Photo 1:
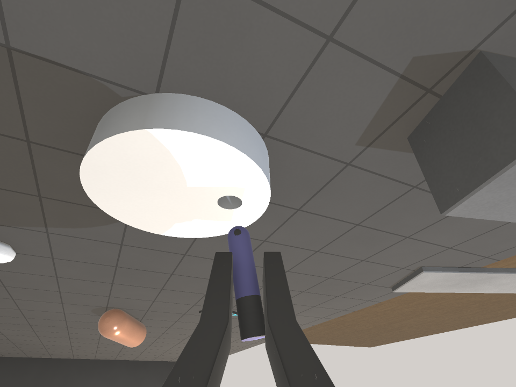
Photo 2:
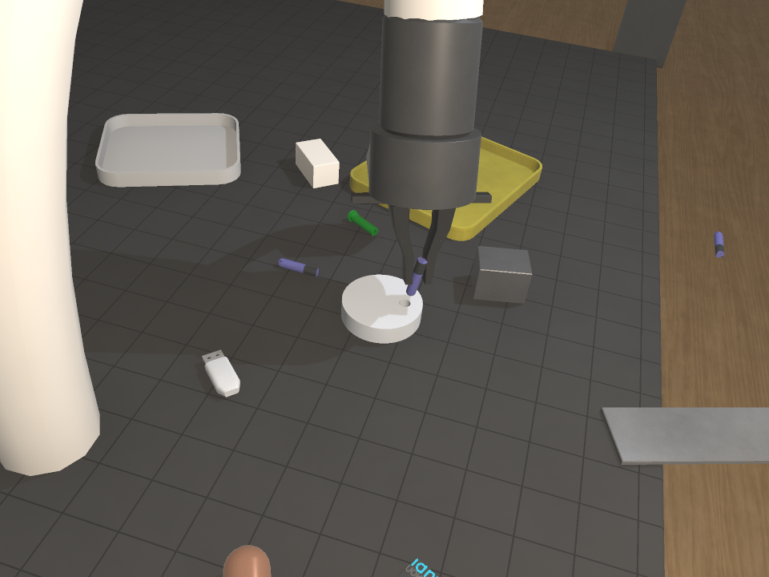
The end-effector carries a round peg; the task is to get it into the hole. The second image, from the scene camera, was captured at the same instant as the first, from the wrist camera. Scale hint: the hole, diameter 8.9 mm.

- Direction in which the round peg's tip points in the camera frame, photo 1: [-0.17, -0.83, 0.53]
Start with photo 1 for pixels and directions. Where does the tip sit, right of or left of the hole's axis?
Right
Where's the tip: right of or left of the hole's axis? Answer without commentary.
Right
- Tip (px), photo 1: (237, 227)
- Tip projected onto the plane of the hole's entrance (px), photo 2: (408, 303)
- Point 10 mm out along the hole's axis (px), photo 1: (228, 227)
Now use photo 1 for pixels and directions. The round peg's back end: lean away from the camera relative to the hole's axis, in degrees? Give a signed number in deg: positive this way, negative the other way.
2
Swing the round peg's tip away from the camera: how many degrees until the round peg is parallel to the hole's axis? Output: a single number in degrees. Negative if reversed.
2
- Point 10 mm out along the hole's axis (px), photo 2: (406, 293)
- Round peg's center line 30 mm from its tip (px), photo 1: (251, 320)
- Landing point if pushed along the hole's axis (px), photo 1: (237, 204)
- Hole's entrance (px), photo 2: (404, 303)
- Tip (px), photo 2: (409, 294)
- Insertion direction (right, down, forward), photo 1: [-0.02, -0.82, 0.58]
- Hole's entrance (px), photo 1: (229, 202)
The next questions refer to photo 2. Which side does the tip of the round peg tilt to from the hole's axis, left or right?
Left
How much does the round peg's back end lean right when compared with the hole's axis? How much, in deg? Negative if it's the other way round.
9
